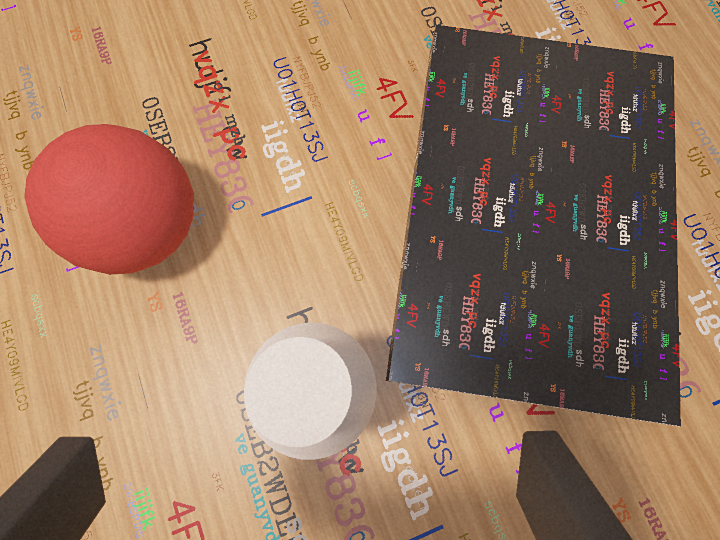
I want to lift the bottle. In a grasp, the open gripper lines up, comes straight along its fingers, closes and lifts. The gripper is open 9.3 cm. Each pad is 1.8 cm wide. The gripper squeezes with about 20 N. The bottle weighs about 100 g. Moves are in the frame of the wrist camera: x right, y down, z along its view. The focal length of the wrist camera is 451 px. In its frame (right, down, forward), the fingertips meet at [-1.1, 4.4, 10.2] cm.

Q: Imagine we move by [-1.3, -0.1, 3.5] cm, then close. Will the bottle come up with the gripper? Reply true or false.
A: true
